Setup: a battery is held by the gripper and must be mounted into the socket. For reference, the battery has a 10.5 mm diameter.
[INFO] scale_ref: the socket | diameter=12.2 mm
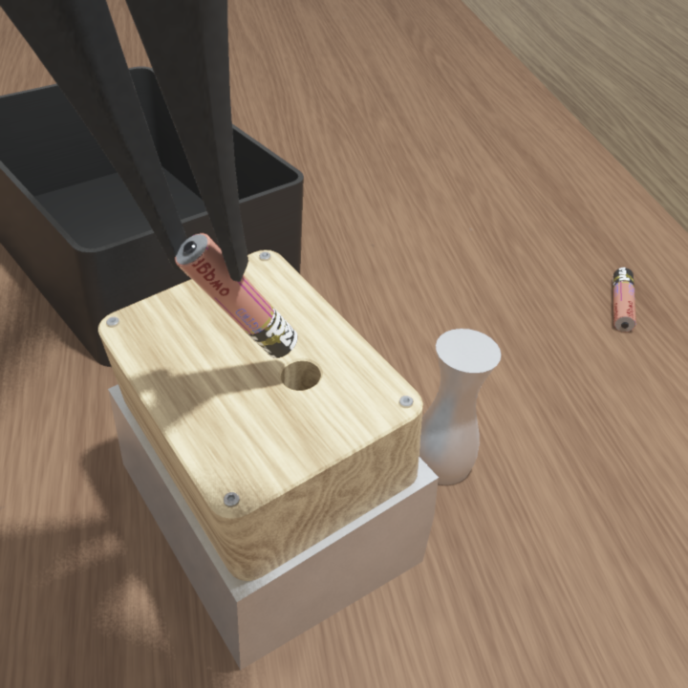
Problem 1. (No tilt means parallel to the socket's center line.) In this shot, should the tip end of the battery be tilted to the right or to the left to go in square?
It should be tilted to the left.
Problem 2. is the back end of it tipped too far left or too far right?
left
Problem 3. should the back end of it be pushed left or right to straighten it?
right
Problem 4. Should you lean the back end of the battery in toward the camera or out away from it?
away
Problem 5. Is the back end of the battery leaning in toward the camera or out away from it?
toward
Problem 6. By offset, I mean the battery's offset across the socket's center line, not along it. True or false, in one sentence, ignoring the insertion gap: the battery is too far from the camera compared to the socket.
True, it is too far from the camera.
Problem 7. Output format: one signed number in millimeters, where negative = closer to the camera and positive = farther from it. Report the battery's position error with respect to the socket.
1.7
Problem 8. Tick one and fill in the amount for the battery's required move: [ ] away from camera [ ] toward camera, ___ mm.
Toward camera, 1.7 mm
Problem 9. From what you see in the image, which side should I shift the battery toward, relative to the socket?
The right
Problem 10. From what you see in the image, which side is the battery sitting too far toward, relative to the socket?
The left
